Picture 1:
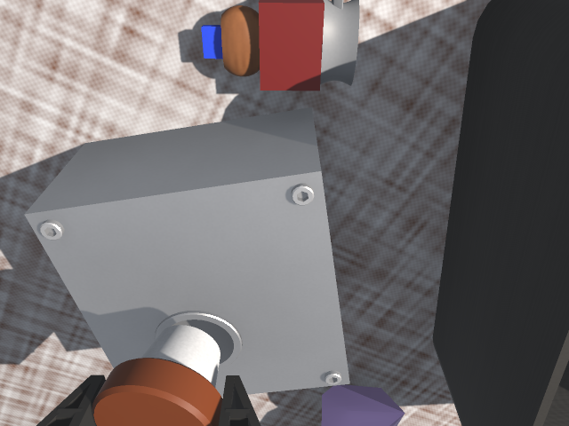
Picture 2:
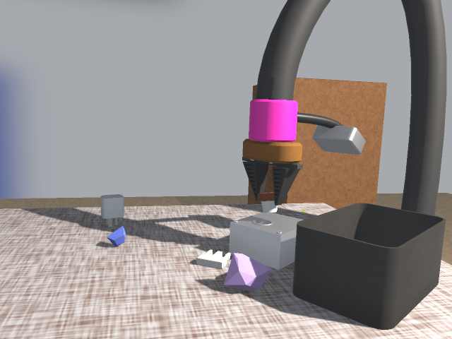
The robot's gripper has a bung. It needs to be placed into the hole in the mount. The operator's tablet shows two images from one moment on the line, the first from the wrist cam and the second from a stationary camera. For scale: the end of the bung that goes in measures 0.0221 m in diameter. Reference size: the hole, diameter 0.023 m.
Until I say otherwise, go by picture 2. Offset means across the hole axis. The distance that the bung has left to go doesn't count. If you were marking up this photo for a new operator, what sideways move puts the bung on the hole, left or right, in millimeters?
Left, 9 mm
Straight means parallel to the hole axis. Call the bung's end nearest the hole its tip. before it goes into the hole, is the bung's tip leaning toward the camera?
yes
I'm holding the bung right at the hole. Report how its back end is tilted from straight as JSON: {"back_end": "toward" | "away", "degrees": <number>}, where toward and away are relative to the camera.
{"back_end": "away", "degrees": 7}
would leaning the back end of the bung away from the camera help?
no
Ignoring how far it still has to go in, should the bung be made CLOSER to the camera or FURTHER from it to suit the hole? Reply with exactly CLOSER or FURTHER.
CLOSER
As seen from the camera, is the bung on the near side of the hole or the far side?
far
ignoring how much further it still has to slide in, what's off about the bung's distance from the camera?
it's too far
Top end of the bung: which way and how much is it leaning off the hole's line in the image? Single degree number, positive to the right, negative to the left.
-6°
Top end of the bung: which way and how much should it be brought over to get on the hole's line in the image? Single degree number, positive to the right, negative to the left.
6°
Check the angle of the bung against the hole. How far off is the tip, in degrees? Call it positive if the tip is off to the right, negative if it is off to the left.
+6°
